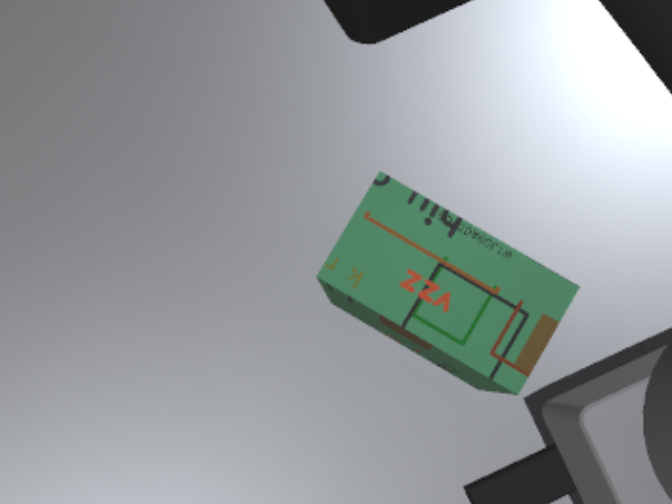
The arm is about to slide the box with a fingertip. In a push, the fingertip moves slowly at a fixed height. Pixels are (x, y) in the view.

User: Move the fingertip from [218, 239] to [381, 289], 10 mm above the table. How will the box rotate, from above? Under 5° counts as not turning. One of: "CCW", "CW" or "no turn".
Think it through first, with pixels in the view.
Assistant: In the view, it goes mostly right.
The center of mass is at [436, 296]. Projected to the push's height, it's at [429, 304].
The push's line passes through the center of mass.
Pushing right, through the center of mass, slides it with almost no turn.
Answer: no turn
